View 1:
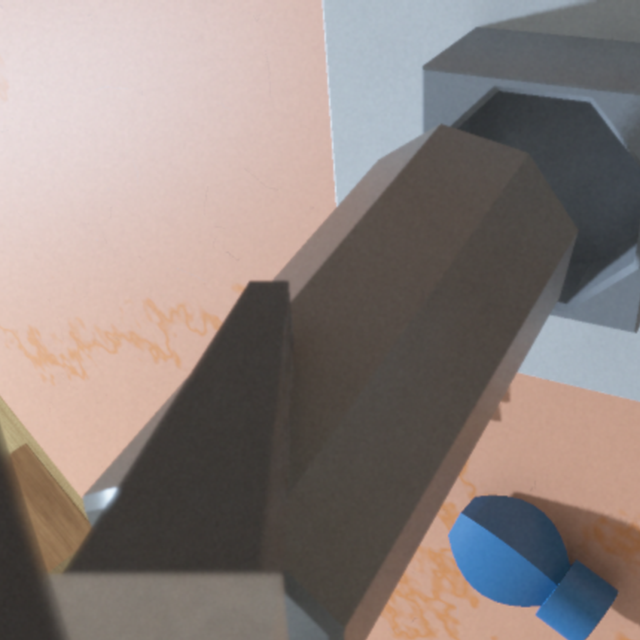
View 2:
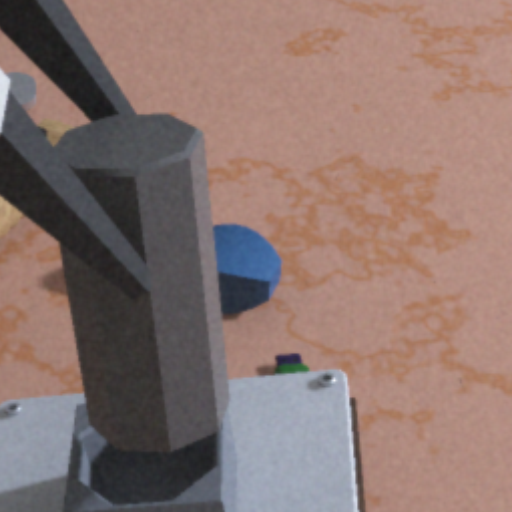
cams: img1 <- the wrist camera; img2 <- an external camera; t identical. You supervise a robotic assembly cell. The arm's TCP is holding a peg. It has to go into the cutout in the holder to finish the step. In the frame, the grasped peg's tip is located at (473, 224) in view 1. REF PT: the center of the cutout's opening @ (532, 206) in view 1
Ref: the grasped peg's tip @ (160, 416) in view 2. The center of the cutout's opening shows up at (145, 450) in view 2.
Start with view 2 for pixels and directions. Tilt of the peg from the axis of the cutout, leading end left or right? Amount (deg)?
5° left
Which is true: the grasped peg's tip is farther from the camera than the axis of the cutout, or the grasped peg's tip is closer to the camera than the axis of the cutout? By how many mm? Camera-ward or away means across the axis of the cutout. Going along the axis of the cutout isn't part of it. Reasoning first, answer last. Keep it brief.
View 2: leading end at (160, 416), cutout at (145, 450)
View 1: leading end at (473, 224), cutout at (532, 206)
Let g be the gap along the axis, d the offset away from view 2's camera, and s the offset to the right in view 2
s ≈ 5.4 mm
In view 2 it looks 7.0 mm out along the axis: 0.72 g + 0.69 d - 0.01 s = 7.0
In view 1 it looks -5.4 mm across the axis (right is positive): 0.68 d - 0.73 s = -5.4
Solving: g = 11.9 mm, d = -2.1 mm
Answer: 2.1 mm closer
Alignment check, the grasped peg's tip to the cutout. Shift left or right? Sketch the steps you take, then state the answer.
Leading end at (160, 416), cutout at (145, 450)
Gap along the axis ≈ 11.8 mm
Pushed straight in, it lands at (168, 451)
Its miss has a component of 21.8 px right
Scale that way ≈ 4.06 px/mm
Offset = 21.8 / 4.06 = 5.4 mm
Answer: Left
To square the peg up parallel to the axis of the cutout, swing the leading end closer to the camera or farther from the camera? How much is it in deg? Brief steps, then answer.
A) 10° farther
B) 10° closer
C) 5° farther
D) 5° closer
If it were straight, the peg would be seen about 47° from end-on
It's seen about 57° from end-on
Its back end leans 57 - 47 = 10° farther from the camera, so its leading end points closer to the camera
Answer: A
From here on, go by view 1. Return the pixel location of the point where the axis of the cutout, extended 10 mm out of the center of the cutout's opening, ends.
(512, 232)
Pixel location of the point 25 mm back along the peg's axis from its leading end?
(399, 329)
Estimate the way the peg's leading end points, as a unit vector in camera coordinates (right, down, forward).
[0.45, -0.70, 0.56]
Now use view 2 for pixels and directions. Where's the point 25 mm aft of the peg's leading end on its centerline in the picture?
(148, 326)
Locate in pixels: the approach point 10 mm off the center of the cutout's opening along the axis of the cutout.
(138, 421)
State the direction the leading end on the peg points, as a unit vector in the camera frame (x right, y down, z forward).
[0.12, 0.83, 0.55]
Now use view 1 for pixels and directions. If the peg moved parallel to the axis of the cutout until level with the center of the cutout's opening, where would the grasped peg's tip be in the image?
(499, 194)
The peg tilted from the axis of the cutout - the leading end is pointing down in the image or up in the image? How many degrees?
10° up
